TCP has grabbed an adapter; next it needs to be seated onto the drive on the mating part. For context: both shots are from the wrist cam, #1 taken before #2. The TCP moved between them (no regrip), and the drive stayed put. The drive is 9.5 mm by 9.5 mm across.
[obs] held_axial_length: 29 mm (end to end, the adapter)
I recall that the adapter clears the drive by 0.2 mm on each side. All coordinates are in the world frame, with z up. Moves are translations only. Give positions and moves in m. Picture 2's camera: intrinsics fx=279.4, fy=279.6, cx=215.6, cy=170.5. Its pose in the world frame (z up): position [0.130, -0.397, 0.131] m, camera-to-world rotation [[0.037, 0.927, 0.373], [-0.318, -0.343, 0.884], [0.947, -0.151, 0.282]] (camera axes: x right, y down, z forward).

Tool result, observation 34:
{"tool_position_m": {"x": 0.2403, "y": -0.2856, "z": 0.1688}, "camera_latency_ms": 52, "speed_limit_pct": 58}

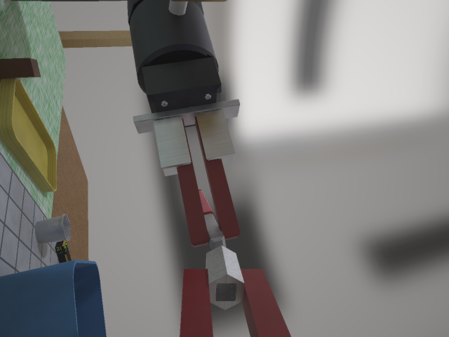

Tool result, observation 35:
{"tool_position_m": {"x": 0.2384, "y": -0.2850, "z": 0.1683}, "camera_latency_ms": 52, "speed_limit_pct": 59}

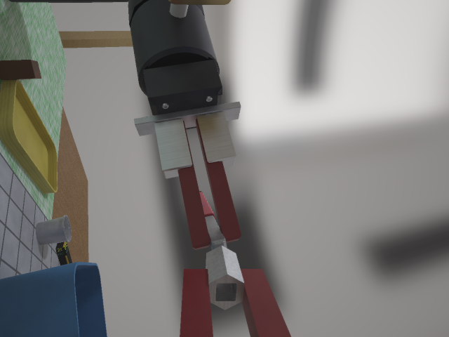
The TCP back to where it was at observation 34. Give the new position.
{"x": 0.2403, "y": -0.2856, "z": 0.1688}

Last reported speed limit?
59%
